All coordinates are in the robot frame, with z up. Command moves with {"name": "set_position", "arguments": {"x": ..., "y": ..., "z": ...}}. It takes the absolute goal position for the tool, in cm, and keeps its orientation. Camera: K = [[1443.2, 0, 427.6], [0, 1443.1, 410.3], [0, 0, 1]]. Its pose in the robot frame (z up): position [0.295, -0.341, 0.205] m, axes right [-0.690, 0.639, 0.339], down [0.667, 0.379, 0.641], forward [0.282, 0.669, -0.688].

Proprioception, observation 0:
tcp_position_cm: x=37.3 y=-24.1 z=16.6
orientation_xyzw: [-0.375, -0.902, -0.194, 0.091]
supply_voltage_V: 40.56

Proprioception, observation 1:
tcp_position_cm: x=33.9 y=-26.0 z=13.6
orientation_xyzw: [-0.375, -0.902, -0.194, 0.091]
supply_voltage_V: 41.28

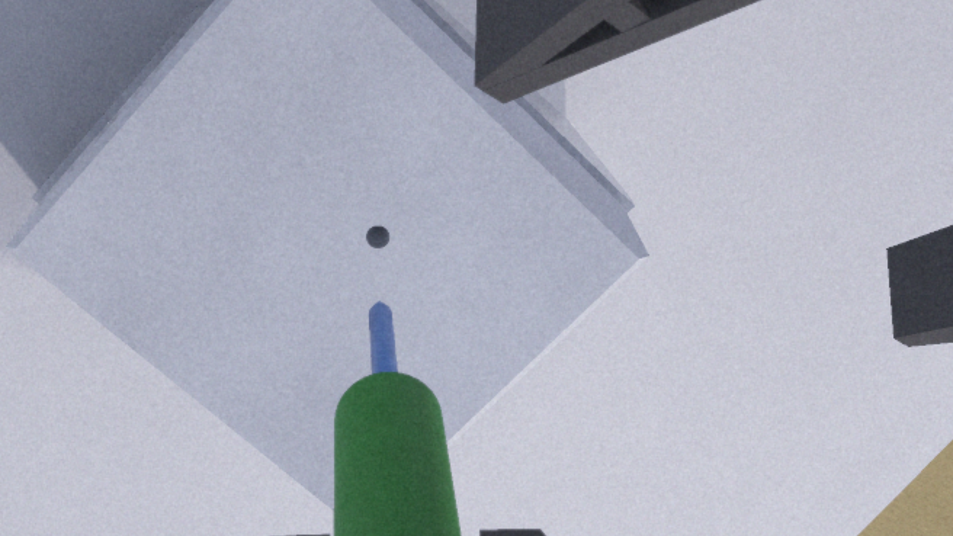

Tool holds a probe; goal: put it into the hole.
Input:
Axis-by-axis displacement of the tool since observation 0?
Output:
x=-3.4 y=-1.9 z=-3.0
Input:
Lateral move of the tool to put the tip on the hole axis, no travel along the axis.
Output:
{"name": "set_position", "arguments": {"x": 33.9, "y": -26.1, "z": 13.6}}
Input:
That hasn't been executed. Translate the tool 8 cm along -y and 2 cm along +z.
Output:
{"name": "set_position", "arguments": {"x": 33.9, "y": -34.0, "z": 15.6}}
